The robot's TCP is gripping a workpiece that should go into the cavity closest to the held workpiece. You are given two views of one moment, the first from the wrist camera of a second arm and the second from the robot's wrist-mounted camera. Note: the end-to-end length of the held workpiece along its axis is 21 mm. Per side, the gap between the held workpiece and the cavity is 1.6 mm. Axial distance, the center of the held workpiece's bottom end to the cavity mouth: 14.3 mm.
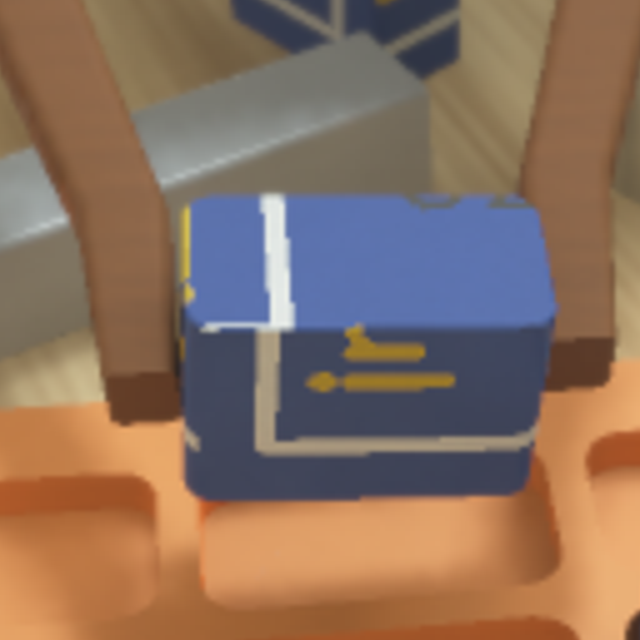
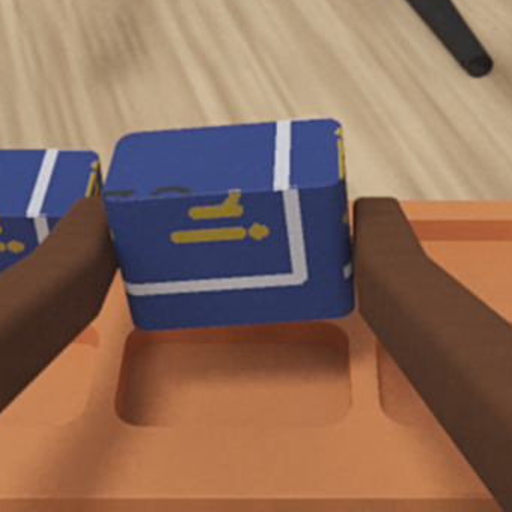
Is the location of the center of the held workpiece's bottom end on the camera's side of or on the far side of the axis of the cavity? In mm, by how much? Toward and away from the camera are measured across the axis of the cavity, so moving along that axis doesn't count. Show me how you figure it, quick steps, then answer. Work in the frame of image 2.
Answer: Image 2: lower end at [245, 286], cavity at [235, 371]
Image 1: lower end at [352, 433], cavity at [377, 523]
Let g be the gap along the axis, d the offset away from image 2's camera, and s the offset to the right in image 2
s ≈ 2.1 mm
In image 2 it looks 11.1 mm out along the axis: 0.65 g + 0.76 d - 0.01 s = 11.1
In image 1 it looks 8.0 mm out along the axis: 0.7 g - 0.71 d - 0.1 s = 8.0
Solving: g = 14.2 mm, d = 2.5 mm
Answer: Far side, 2.5 mm
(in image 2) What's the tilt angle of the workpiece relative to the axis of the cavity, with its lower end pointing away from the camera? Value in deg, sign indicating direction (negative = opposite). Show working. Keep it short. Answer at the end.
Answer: If it were straight, the workpiece would be seen about 45° from end-on
It's seen about 51° from end-on
Its rear end leans 51 - 45 = 6° away from the camera, so its lower end points towards the camera
Answer: -6
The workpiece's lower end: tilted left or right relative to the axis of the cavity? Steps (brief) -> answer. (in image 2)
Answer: Lower end at [245, 286]
20 mm back along its center line: [226, 164]
If it were straight, that would be at [240, 172]
The difference has a component of 13.4 px left
At about 8.03 px/mm, that's 13.4 / 8.03 = 1.7 mm
Its rear end leans asin(1.7 / 20) = 5° that way, so its lower end points right
Answer: Right
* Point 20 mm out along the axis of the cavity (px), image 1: [368, 363]
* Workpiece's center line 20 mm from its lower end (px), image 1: [366, 269]
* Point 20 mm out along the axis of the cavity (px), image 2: [229, 270]
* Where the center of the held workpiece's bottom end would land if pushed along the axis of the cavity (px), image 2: [248, 356]
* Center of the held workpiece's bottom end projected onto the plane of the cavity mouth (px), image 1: [359, 545]
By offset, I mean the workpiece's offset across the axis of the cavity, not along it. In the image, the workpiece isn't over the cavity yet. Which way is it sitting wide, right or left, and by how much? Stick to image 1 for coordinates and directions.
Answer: Left, 1.7 mm
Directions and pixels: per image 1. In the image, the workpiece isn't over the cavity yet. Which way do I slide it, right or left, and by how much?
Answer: Right, 1.7 mm
